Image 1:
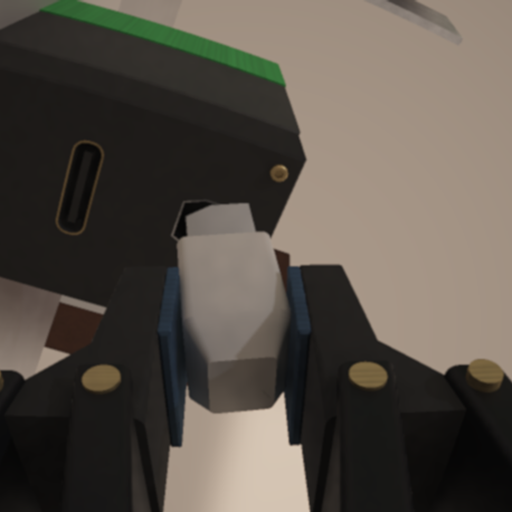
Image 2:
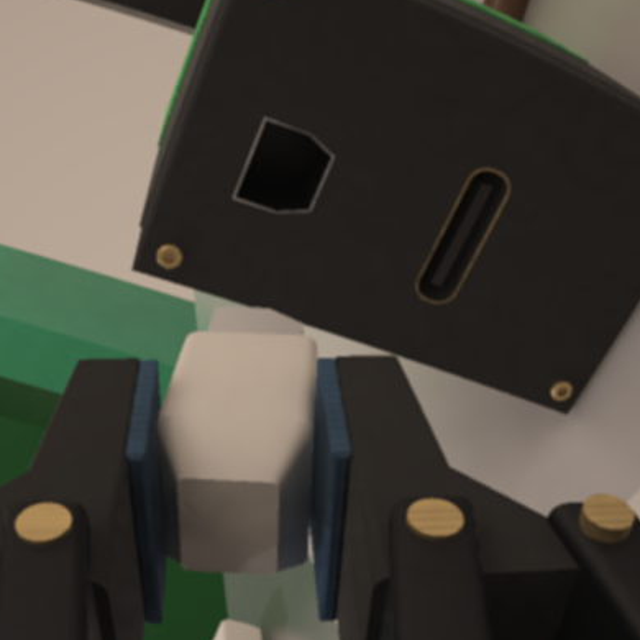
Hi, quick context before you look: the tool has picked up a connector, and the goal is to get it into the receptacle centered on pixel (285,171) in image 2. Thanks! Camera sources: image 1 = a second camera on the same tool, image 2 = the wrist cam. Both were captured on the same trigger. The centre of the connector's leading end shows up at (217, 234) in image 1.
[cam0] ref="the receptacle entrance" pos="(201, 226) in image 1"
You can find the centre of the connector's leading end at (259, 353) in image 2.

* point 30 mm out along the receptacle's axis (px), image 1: (195, 288)
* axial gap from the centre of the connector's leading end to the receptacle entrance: 33.9 mm
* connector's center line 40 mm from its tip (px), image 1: (241, 381)
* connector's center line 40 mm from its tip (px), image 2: (229, 521)
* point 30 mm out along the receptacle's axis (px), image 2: (297, 242)
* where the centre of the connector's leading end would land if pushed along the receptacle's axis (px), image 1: (220, 171)
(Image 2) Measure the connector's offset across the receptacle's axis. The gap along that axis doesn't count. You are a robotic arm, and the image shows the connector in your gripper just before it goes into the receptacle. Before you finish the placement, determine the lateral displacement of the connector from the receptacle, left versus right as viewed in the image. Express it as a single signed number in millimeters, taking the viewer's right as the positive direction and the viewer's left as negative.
-6.8 mm
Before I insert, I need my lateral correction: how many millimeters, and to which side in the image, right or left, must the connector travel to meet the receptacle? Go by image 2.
6.8 mm, right
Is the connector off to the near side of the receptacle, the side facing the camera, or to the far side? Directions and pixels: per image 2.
far
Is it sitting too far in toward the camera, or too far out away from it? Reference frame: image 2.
Too far out away from it
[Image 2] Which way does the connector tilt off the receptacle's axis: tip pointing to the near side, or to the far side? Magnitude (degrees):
far side, 6°
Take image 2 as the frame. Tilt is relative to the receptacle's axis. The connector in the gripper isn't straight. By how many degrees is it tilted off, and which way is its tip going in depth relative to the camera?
6°, tip away from the camera
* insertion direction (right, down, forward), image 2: [-0.02, -0.60, 0.80]
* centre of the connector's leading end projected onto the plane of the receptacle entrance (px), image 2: (254, 254)
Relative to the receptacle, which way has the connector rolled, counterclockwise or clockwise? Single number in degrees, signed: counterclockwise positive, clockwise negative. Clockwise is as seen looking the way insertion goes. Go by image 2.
21
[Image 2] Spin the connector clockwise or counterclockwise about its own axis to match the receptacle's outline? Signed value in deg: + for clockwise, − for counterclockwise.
21
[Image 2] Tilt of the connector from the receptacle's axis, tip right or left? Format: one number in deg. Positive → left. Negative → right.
-5
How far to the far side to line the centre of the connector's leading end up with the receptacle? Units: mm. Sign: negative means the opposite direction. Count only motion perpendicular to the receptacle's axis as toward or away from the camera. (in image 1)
15.9
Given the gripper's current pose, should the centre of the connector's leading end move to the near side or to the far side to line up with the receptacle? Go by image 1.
far side
